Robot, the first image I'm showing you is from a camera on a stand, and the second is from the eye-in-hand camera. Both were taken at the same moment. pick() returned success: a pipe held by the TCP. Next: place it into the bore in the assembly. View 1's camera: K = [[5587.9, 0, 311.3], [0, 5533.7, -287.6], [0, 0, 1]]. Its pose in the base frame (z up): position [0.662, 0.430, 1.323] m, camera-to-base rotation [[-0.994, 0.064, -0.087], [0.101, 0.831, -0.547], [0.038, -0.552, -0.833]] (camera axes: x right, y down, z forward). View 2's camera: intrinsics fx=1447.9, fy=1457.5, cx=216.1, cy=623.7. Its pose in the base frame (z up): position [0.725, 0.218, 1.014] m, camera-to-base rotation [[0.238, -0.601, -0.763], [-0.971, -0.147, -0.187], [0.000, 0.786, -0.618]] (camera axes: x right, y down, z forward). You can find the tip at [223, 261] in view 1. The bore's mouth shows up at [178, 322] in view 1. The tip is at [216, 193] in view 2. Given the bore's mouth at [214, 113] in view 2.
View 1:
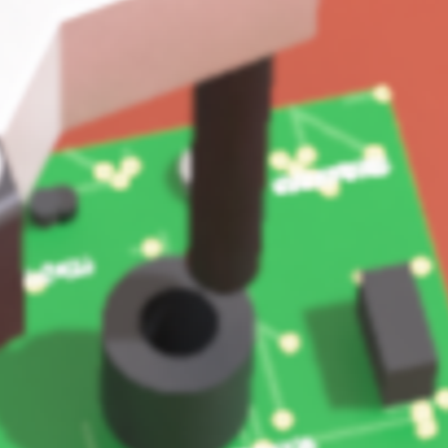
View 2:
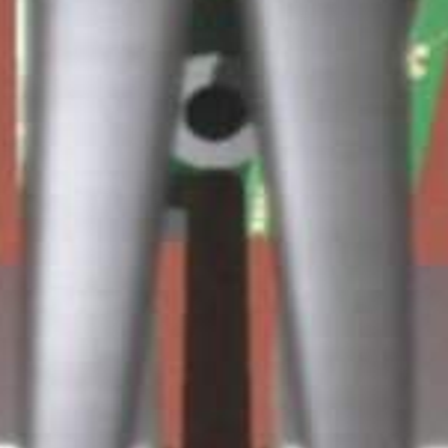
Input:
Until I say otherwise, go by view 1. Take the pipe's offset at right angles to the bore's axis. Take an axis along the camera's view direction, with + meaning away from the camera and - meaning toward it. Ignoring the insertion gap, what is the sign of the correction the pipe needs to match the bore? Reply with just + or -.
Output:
-
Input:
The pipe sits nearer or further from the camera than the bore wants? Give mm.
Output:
Further, 2 mm.
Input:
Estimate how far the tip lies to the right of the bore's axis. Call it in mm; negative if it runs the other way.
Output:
4
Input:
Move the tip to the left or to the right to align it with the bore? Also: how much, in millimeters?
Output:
Left, 4 mm
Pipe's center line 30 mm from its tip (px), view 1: [232, 99]
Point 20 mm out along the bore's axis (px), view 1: [182, 219]
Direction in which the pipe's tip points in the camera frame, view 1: [-0.04, 0.55, 0.83]
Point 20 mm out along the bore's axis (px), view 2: [214, 222]
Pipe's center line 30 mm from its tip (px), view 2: [216, 375]
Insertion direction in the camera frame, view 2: [0.00, -0.79, 0.62]
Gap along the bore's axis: 9 mm
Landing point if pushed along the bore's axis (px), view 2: [216, 146]
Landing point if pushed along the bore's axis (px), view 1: [221, 307]
